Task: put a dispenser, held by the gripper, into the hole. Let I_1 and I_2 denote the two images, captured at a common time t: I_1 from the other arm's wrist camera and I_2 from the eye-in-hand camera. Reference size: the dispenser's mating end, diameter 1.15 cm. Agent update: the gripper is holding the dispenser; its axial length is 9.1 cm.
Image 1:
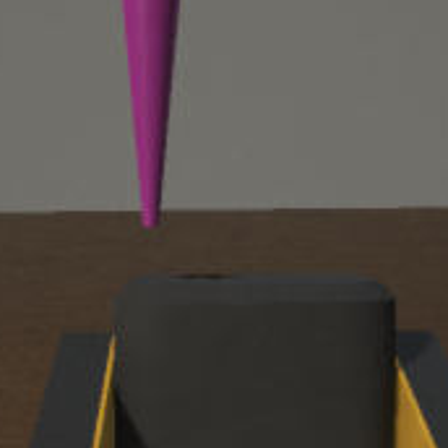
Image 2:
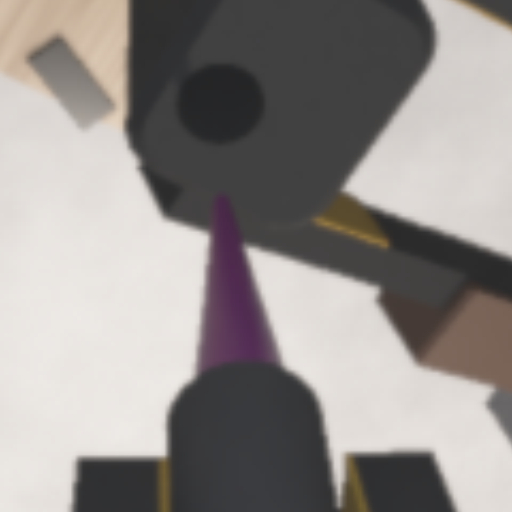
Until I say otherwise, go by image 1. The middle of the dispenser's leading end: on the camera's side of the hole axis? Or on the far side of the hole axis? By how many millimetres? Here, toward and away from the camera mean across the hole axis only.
camera's side, 5.4 mm
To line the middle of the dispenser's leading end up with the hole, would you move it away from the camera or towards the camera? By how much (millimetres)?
away, 5.4 mm
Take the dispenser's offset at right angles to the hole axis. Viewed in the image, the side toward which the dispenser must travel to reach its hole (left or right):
Right
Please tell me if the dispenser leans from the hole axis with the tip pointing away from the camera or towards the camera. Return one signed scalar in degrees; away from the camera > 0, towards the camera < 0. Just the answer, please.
0
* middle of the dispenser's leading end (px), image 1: [151, 226]
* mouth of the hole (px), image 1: [211, 276]
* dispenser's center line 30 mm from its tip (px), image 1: [151, 29]
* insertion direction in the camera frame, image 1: [0.01, 1.00, -0.02]
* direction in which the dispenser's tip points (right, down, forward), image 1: [0.01, 1.00, -0.01]
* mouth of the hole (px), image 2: [220, 104]
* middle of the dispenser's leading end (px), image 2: [221, 201]
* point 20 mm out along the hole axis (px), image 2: [228, 171]
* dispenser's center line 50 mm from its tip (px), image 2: [245, 431]
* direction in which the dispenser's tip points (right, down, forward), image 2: [-0.02, -0.48, 0.88]
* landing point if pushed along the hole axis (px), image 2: [218, 174]
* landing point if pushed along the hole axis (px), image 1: [151, 278]
